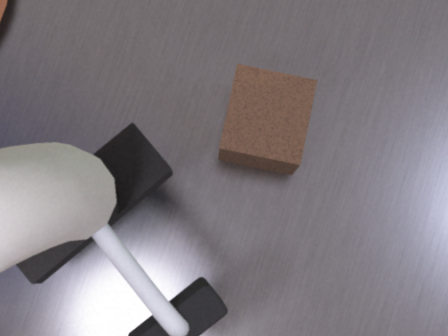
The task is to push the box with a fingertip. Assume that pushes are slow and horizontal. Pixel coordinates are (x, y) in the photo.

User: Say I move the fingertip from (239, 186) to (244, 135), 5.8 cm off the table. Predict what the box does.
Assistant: It slides, and turns clockwise by about 15° (seen from above).
